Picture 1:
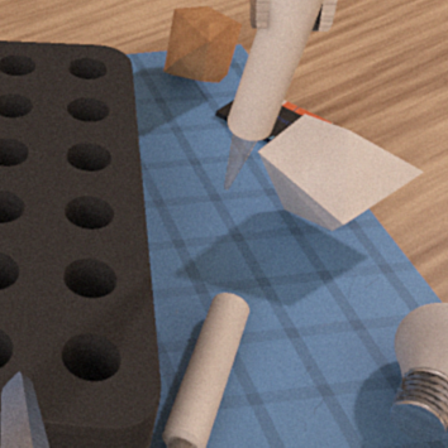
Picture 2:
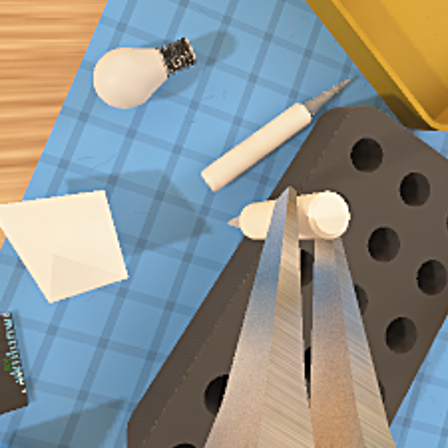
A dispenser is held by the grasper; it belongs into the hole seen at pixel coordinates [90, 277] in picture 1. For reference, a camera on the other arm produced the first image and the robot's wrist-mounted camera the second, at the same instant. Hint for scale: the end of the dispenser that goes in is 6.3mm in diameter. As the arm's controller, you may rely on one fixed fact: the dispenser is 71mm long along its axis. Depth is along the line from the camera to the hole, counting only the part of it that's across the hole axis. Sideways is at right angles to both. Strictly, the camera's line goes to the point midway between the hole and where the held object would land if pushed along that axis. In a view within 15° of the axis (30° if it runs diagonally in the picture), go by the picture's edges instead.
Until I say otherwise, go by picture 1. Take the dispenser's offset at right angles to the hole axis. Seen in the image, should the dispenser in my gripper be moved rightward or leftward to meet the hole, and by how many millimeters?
Leftward, 27.9 mm

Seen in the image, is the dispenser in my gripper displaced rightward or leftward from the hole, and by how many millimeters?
Rightward, 27.9 mm

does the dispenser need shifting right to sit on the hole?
no

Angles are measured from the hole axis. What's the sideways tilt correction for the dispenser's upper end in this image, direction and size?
Left, 3°

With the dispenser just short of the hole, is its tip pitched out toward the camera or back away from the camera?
Back away from the camera

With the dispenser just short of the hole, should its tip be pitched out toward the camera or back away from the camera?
Out toward the camera

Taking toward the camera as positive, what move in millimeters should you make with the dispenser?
28.7 mm

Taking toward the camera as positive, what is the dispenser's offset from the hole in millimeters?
-28.7 mm
